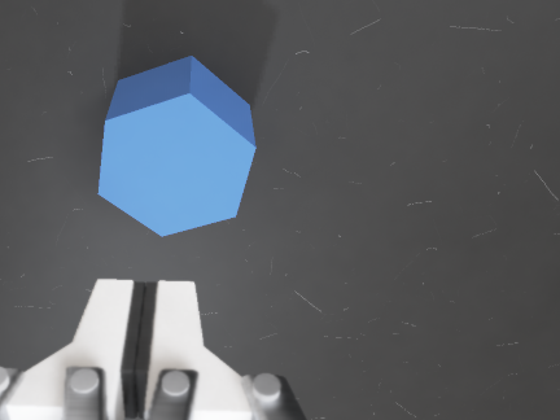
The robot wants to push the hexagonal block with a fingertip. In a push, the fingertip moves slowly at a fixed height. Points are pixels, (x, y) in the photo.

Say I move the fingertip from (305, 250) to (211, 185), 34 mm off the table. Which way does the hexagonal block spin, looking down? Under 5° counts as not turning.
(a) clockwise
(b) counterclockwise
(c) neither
c
